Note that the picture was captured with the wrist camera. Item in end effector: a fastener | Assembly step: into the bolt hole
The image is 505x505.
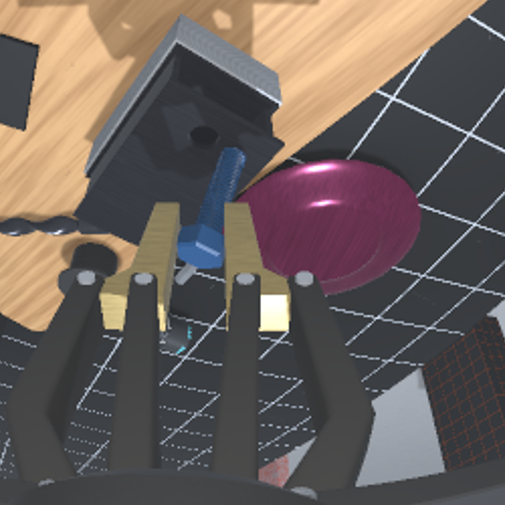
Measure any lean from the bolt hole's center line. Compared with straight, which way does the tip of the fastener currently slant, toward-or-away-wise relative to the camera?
Toward the camera
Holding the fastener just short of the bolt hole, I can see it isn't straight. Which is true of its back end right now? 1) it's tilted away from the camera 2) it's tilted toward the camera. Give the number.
1
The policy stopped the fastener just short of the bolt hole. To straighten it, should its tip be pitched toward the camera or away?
Its tip should be pitched away from the camera.
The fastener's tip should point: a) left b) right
a
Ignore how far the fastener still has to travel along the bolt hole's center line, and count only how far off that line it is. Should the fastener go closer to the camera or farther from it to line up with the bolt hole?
Closer
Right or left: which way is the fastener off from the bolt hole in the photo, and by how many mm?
Right, 11.8 mm
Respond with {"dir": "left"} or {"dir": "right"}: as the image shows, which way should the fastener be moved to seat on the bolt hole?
{"dir": "left"}
